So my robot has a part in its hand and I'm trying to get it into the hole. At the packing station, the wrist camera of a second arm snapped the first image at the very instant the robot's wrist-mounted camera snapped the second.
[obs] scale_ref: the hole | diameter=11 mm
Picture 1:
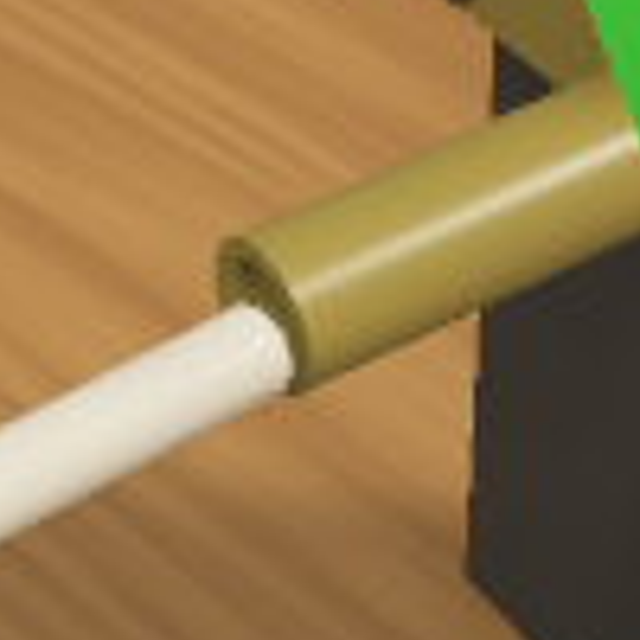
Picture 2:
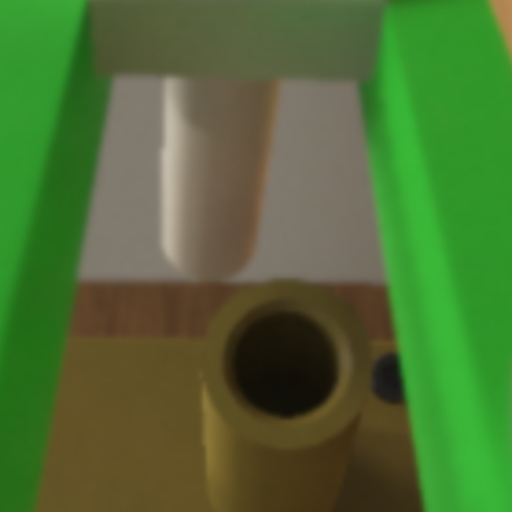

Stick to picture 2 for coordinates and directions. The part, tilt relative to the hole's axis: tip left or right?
Left
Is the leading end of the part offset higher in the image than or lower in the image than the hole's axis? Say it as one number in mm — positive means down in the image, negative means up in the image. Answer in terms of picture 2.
-10.7
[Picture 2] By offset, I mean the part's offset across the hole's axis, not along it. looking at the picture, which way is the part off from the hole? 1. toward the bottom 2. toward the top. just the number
2
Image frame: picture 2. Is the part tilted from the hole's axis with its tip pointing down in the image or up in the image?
Down
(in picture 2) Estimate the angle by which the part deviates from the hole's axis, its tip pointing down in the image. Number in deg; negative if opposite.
1.7
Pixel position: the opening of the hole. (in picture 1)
[261, 316]
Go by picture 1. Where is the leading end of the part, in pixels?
[269, 343]
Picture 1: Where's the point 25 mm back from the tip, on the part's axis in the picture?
[54, 456]
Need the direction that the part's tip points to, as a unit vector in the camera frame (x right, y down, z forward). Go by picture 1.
[0.83, -0.36, 0.42]
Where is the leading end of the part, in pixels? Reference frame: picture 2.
[209, 240]
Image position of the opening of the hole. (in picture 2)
[287, 362]
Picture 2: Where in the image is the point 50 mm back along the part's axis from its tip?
[227, 31]
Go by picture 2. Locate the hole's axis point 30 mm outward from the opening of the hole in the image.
[296, 280]
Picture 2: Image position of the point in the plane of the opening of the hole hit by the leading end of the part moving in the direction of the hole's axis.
[210, 258]
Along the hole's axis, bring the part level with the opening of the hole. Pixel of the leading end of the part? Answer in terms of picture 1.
[323, 318]
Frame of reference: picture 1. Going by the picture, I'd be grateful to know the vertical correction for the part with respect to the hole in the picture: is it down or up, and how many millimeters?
Up, 2.7 mm
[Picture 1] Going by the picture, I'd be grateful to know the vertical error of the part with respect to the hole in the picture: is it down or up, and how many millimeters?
Down, 2.7 mm
